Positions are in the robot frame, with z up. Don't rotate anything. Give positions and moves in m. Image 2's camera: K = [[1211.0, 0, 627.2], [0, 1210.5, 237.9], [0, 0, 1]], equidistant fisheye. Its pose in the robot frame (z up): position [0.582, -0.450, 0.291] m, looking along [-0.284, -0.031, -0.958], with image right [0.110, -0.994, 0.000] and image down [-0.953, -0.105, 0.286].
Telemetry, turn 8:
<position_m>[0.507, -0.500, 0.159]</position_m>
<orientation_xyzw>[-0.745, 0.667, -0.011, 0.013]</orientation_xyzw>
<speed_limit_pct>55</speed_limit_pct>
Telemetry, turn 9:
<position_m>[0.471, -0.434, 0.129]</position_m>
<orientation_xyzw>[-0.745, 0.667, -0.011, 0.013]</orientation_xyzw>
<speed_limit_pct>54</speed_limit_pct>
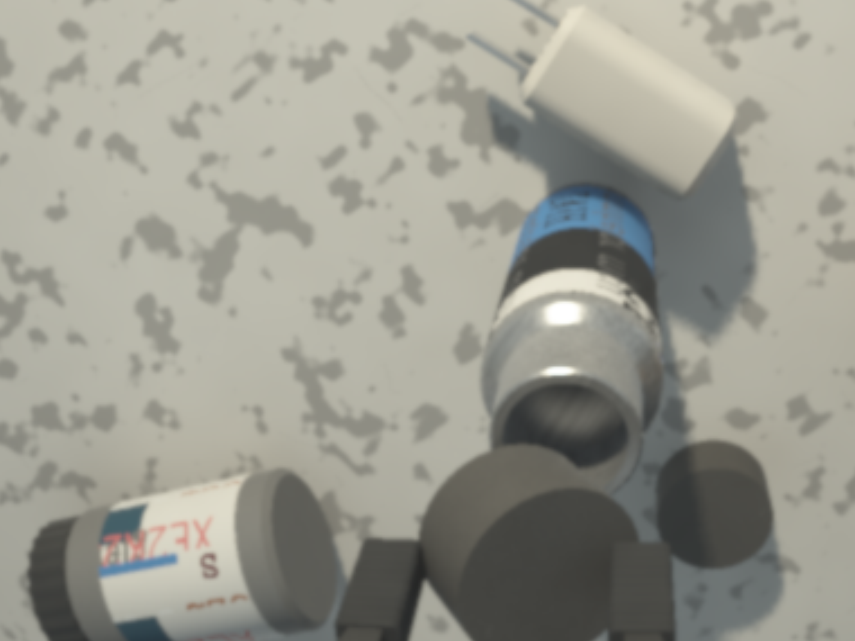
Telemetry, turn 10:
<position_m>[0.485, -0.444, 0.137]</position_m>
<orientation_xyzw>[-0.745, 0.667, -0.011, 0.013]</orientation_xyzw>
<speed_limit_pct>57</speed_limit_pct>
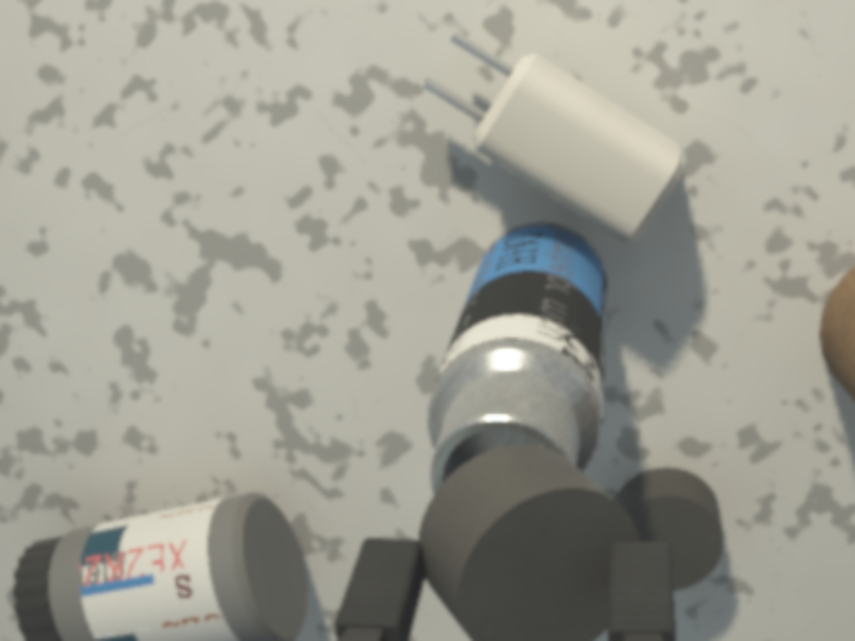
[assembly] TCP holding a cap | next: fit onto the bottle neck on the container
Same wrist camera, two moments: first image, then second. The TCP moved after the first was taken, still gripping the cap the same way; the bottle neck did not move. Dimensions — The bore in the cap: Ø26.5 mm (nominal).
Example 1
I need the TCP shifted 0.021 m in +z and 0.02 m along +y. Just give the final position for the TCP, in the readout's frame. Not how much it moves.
[0.485, -0.424, 0.158]

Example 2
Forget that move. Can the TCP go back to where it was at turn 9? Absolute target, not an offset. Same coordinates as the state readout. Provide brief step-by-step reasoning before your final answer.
Now at [0.485, -0.444, 0.137]
Move by [-0.014, 0.010, -0.008]
x: 0.485 - 0.014 = 0.471
y: -0.444 + 0.010 = -0.434
z: 0.137 - 0.008 = 0.129
Answer: [0.471, -0.434, 0.129]
